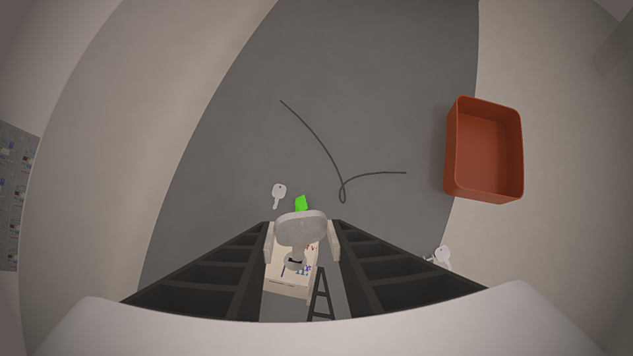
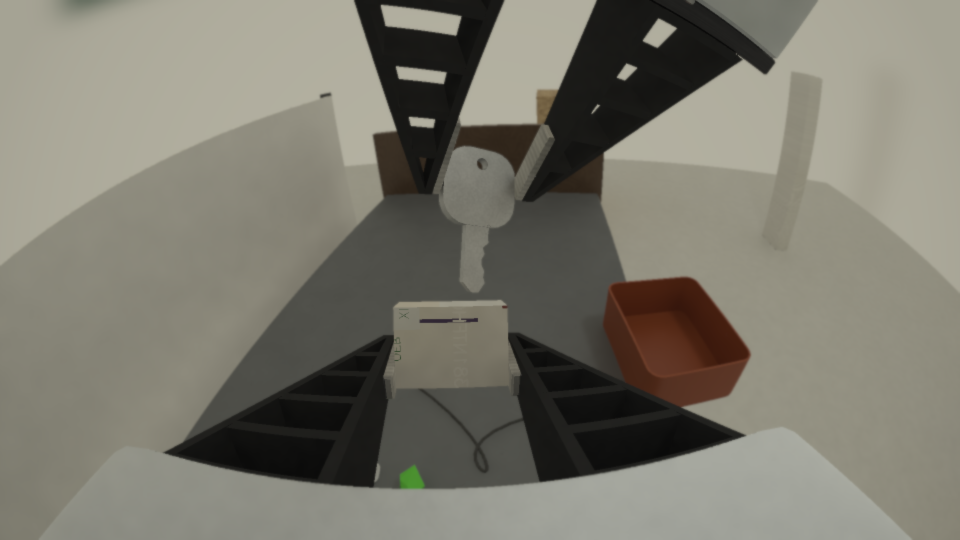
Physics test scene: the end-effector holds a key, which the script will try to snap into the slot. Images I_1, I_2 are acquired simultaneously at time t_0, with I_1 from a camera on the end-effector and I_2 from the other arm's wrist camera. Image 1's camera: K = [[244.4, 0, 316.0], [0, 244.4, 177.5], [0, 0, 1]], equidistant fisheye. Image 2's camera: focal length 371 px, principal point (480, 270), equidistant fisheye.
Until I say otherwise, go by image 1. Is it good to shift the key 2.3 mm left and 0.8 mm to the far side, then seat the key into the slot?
Not yet. Swing the key's tail end 3 degrees left and 4 degrees to the far side, pivoting on its tip. Twist it 24 degrees clockwise, as seen from its tail end. Then make that move, and guide it straight in.
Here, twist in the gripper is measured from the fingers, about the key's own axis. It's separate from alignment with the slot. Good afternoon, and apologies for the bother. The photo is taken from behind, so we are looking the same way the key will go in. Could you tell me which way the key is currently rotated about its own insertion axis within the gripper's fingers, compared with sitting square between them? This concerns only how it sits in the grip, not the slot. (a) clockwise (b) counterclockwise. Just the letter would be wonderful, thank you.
b
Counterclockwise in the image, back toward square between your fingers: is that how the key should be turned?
No
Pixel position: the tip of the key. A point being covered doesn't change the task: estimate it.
(299, 259)
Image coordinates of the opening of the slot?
(295, 260)
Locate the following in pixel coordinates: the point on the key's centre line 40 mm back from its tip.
(301, 221)
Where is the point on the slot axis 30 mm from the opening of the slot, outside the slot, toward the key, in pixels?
(292, 231)
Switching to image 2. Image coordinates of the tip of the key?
(472, 292)
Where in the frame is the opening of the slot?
(465, 301)
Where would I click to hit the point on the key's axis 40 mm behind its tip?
(479, 167)
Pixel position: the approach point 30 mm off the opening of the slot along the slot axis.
(463, 206)
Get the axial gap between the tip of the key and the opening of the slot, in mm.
2.8 mm
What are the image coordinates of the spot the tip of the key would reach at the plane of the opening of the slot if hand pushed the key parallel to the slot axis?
(473, 301)
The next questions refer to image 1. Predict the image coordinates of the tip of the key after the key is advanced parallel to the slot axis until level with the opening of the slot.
(299, 261)
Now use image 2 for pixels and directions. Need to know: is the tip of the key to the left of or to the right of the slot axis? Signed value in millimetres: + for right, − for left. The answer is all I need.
2.5
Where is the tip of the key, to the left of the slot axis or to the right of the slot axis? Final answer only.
right
